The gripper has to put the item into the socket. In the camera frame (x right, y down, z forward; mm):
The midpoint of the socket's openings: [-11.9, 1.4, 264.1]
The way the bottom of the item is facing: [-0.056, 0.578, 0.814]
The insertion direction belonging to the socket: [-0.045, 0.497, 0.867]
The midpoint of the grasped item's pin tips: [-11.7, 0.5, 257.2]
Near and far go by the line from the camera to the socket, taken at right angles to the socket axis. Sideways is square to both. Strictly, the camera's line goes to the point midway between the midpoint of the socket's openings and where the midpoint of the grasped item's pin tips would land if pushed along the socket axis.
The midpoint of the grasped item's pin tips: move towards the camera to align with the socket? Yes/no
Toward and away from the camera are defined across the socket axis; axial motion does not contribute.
No
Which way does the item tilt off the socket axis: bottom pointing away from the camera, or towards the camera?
Towards
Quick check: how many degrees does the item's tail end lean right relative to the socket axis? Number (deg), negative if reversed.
1
